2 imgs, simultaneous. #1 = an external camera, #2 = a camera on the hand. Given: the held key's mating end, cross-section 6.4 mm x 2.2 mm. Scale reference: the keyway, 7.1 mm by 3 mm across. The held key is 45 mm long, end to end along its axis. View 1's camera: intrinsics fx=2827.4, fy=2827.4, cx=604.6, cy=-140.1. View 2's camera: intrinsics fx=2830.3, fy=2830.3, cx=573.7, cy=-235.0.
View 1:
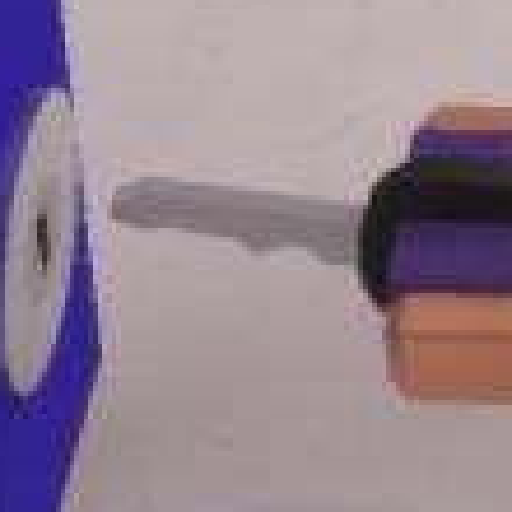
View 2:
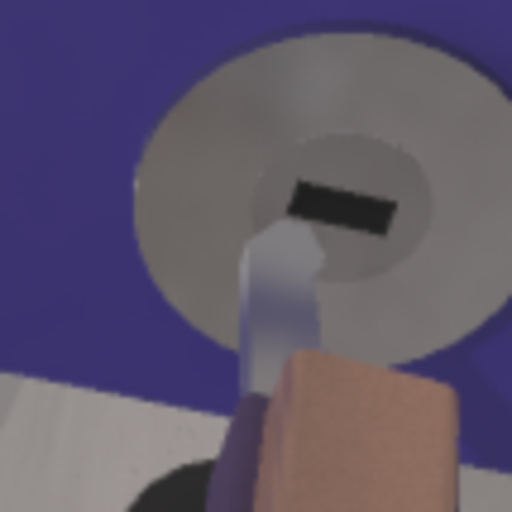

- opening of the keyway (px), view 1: (42, 240)
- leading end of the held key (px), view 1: (113, 203)
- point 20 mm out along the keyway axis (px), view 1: (256, 259)
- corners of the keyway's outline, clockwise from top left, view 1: (42, 202), (49, 254), (42, 278), (35, 226)
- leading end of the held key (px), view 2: (289, 235)
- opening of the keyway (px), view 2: (342, 208)
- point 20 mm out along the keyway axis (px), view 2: (348, 399)
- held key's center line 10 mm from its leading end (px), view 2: (294, 336)
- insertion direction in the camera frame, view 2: [-0.09, -0.45, 0.89]
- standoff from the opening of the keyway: 6.6 mm
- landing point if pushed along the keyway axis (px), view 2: (289, 176)
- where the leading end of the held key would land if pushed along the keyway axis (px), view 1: (42, 197)

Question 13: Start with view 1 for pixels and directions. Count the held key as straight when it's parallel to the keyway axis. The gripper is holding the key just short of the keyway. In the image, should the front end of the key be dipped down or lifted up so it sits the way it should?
down

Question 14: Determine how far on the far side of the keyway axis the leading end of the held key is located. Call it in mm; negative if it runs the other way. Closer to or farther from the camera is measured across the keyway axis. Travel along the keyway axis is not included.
-2.1

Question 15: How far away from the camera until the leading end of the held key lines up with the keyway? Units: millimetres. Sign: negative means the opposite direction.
2.1

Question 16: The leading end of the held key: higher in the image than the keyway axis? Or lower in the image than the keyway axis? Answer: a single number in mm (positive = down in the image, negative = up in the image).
-3.9
